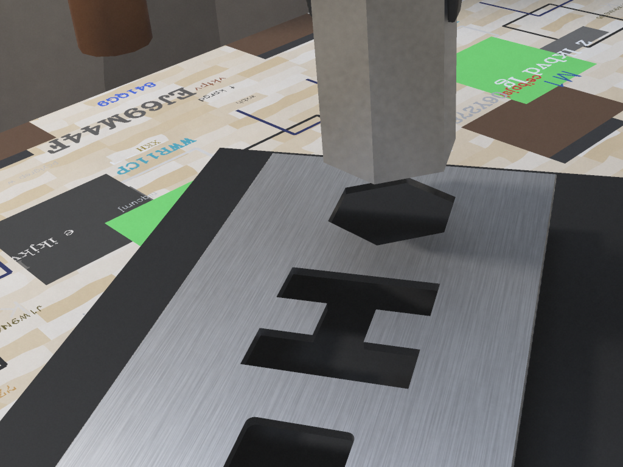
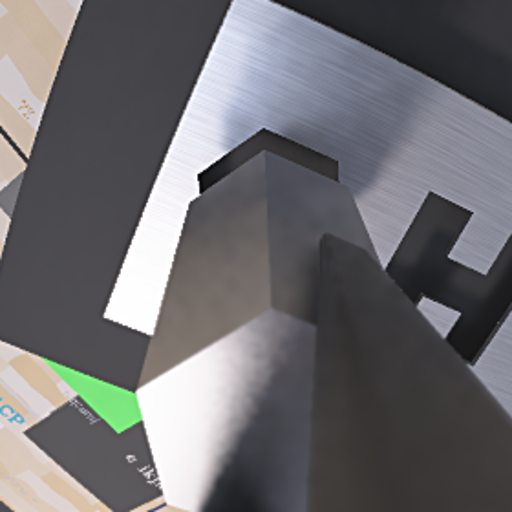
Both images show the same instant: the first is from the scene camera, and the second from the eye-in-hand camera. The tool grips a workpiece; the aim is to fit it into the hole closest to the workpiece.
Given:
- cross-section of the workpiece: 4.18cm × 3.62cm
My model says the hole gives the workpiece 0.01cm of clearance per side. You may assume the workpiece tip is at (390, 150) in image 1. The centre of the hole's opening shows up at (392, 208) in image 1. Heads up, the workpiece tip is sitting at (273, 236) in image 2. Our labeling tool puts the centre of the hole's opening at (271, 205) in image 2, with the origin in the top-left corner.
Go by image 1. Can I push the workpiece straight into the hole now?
Yes. It's lined up and straight, so push it straight in.
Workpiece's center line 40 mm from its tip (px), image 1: (386, 23)
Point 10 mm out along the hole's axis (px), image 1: (391, 181)
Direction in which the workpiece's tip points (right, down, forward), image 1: [0.08, 0.84, 0.53]
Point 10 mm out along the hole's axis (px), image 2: (272, 219)
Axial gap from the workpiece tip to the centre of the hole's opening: 21 mm
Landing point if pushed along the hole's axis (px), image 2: (271, 205)
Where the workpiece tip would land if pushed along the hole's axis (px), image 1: (392, 208)
